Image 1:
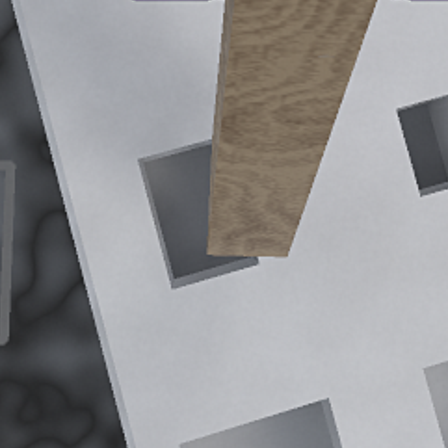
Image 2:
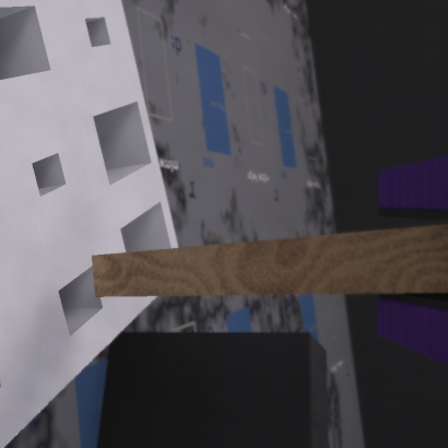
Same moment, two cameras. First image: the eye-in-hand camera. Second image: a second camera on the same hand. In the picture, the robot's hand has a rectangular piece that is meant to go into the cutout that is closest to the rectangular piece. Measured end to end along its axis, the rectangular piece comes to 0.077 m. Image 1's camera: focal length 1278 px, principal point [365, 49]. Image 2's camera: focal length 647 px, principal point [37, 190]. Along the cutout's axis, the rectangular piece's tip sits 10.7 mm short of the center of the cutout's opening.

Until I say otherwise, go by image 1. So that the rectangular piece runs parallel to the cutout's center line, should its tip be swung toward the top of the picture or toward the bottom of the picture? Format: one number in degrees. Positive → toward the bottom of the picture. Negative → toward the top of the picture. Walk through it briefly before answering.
Tip at [249, 195]
50 mm back along its center line: [284, 15]
If it were straight, that would be at [278, 198]
The difference has a component of 184.9 px toward the top of the picture
At about 13.02 px/mm, that's 184.9 / 13.02 = 14.2 mm
Its back end leans asin(14.2 / 50) = 16° that way, so its tip points toward the bottom of the picture
So: -16
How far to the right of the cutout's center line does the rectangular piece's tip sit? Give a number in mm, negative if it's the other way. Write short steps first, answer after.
Tip at [249, 195], cutout at [198, 211]
Gap along the axis ≈ 10.7 mm
Pushed straight in, it lands at [245, 195]
Its miss has a component of 46.2 px to the right
Scale that way ≈ 8.27 px/mm
Offset = 46.2 / 8.27 = 5.6 mm
So: 5.6
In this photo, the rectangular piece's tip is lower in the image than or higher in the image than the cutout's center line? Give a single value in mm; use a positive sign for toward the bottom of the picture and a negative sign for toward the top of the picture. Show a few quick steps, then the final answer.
Tip at [249, 195], cutout at [198, 211]
Gap along the axis ≈ 10.7 mm
Pushed straight in, it lands at [245, 195]
Its miss has a component of 16.3 px toward the top of the picture
Scale that way ≈ 8.28 px/mm
Offset = 16.3 / 8.28 = 2.0 mm
So: -2.0
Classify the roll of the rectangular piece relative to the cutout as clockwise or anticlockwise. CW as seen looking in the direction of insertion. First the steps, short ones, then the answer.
Across its tip, its midline runs from [215, 194] to [282, 197]
Matched to the cutout, that would run from [216, 204] to [281, 187]
So it's rolled about 18° clockwise
So: clockwise
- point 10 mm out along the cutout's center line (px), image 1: [199, 213]
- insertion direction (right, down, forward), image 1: [-0.13, 0.11, 0.99]
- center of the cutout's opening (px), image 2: [81, 299]
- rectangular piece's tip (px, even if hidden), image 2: [114, 274]
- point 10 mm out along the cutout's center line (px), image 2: [119, 298]
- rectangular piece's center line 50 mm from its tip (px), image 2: [329, 263]
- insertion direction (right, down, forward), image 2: [-0.81, 0.13, 0.58]
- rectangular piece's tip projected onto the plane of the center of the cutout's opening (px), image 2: [74, 276]
